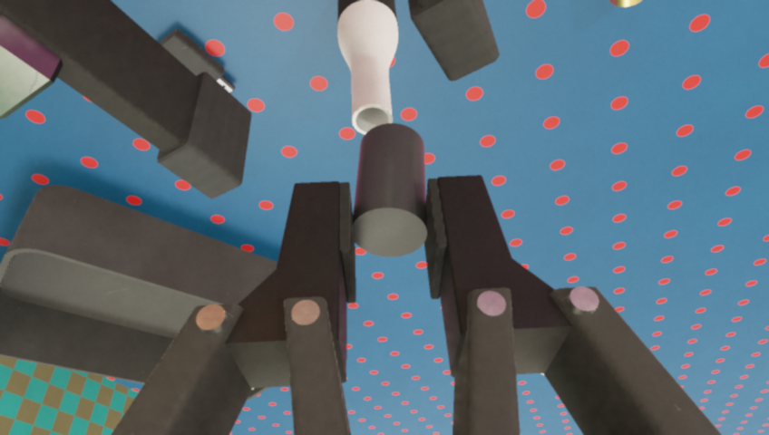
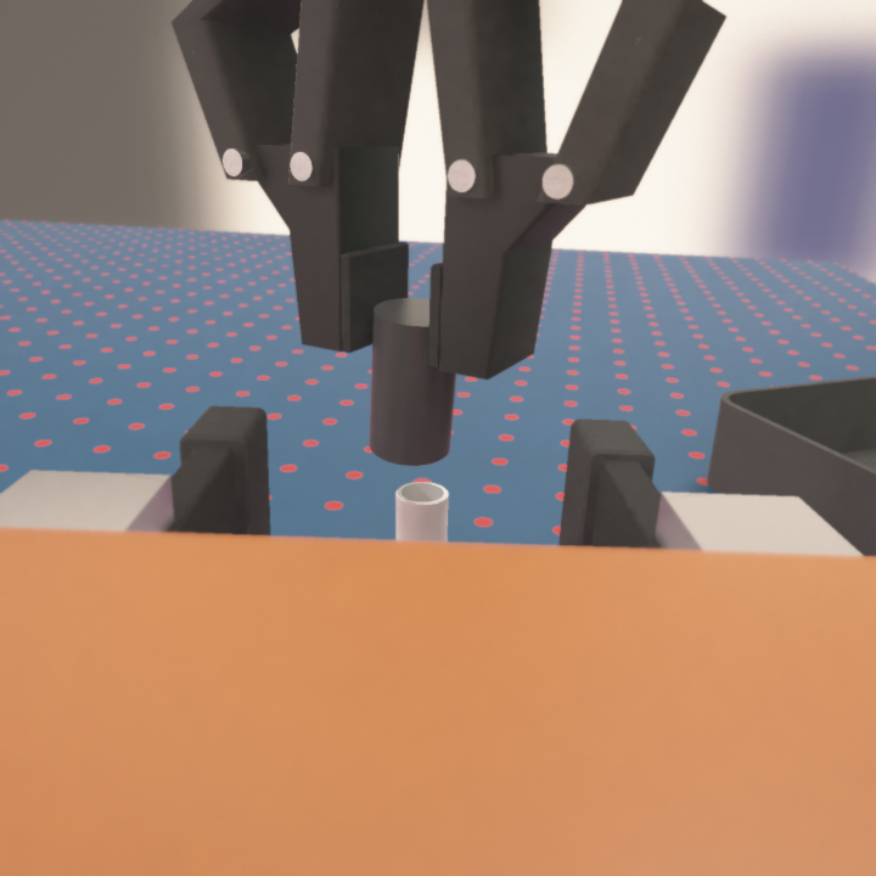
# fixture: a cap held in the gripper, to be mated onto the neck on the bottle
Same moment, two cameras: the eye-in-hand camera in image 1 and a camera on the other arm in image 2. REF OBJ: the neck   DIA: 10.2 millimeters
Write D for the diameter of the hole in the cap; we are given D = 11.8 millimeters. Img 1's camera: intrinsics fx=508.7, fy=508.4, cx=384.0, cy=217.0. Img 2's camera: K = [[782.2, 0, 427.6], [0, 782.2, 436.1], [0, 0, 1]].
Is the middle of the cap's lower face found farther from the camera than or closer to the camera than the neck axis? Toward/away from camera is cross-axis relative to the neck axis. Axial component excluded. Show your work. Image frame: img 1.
Img 1: leading end at [392, 148], neck at [372, 120]
Img 2: leading end at [409, 446], neck at [422, 492]
Let g be the gap along the axis, d the offset away from img 1's camera, and s the offset to the right in img 1
s ≈ 4.5 mm
In img 1 it looks 6.9 mm out along the axis: 0.65 g + 0.76 d - 0.02 s = 6.9
In img 2 it looks 8.9 mm out along the axis: 0.9 g + 0.38 d + 0.2 s = 8.9
Solving: g = 7.8 mm, d = 2.5 mm
Answer: farther
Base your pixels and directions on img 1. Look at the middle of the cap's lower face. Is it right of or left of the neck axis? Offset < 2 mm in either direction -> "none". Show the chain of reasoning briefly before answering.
Leading end at [392, 148], neck at [372, 120]
Gap along the axis ≈ 7.7 mm
Pushed straight on, it lands at [390, 127]
Its miss has a component of 17.9 px right
Scale that way ≈ 3.95 px/mm
Offset = 17.9 / 3.95 = 4.5 mm
Answer: right
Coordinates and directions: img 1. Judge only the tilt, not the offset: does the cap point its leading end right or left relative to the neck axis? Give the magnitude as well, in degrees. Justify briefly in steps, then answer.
Leading end at [392, 148]
20 mm back along its center line: [390, 207]
If it were straight, that would be at [397, 211]
The difference has a component of 7.3 px left
At about 4.55 px/mm, that's 7.3 / 4.55 = 1.6 mm
Its back end leans asin(1.6 / 20) = 5° that way, so its leading end points right
Answer: 5° right
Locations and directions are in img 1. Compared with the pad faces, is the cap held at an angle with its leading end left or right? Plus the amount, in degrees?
5° right
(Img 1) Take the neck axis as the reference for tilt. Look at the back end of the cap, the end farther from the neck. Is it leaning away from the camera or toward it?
Toward it
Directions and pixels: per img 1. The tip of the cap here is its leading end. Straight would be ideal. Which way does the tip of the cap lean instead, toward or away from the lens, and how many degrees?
Away from the lens, 4°
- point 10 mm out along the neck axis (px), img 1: [373, 148]
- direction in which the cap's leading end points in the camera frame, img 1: [0.04, -0.74, 0.67]
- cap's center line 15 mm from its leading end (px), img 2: [413, 376]
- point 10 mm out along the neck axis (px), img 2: [423, 444]
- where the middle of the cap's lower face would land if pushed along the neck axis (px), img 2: [409, 482]
